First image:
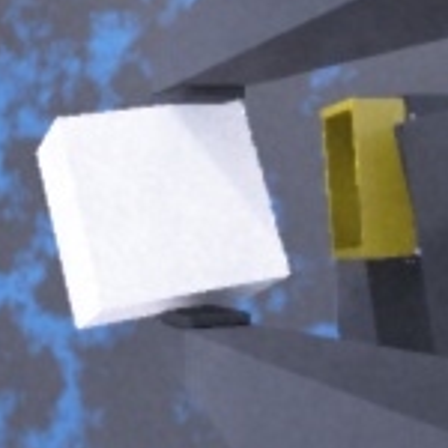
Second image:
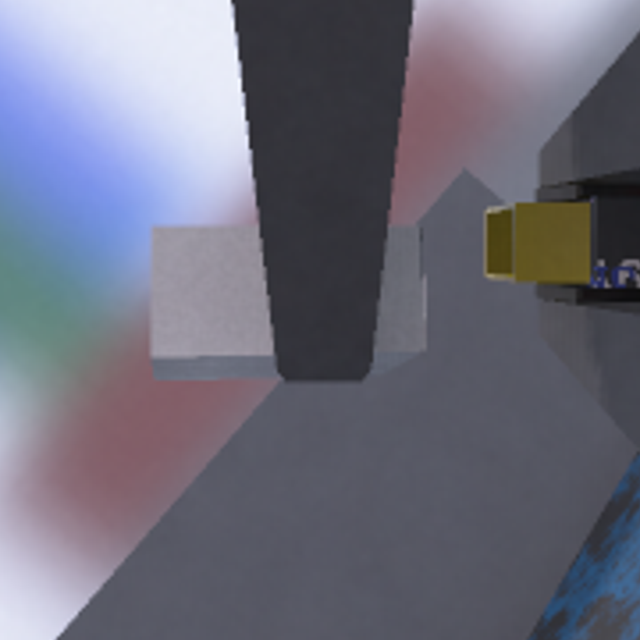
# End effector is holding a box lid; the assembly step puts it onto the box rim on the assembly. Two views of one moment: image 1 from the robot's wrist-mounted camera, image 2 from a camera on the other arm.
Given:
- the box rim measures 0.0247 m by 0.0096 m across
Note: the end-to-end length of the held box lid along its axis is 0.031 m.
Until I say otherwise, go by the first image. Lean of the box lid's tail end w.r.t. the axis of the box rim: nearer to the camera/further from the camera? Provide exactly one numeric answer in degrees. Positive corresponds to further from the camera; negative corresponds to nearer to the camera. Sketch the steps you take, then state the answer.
Leading end at (247, 197)
30 mm back along its center line: (72, 224)
If it were straight, that would be at (70, 201)
The difference has a component of 0.5 px nearer to the camera
At about 1.8 px/mm, that's 0.5 / 1.8 = 0.3 mm
Its tail end leans asin(0.3 / 30) = 1° that way, so its leading end points further from the camera
=> -1
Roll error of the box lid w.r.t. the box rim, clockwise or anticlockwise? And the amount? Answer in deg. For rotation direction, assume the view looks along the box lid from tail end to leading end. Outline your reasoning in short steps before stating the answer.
Across its leading end, its midline runs from (223, 113) to (271, 285)
Matched to the box rim, that would run from (230, 108) to (263, 287)
So it's rolled about 11° anticlockwise
=> 11° anticlockwise
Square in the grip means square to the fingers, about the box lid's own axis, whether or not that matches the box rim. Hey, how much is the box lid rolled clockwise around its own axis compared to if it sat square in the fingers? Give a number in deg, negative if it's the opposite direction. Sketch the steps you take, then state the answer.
Across its leading end, its midline runs from (223, 113) to (271, 285)
Square in the fingers, that would run from (234, 107) to (259, 287)
So it's rolled about 17° anticlockwise
=> -17
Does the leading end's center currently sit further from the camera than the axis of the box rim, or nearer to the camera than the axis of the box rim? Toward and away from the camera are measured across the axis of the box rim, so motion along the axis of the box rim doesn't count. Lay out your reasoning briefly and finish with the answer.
The first image: leading end at (247, 197), box rim at (342, 180)
The second image: leading end at (401, 306), box rim at (499, 243)
Let g be the gap along the axis, d the offset away from the first image's camera, and s the offset downward in the first image
s ≈ 2.5 mm
In the first image it looks 15.1 mm out along the axis: 0.85 g + 0.52 d = 15.1
In the second image it looks 8.1 mm across the axis (down is positive): 0.99 d + 0.12 s = 8.1
Solving: g = 12.9 mm, d = 7.9 mm
=> Further
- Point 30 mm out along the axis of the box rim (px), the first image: (167, 183)
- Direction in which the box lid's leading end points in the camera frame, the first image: [0.94, -0.14, 0.30]
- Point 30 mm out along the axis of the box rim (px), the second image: (266, 242)
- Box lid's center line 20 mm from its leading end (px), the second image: (242, 309)
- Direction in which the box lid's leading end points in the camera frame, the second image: [0.98, 0.00, 0.21]
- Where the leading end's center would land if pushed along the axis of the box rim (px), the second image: (501, 306)
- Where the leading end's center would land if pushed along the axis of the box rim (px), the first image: (317, 196)
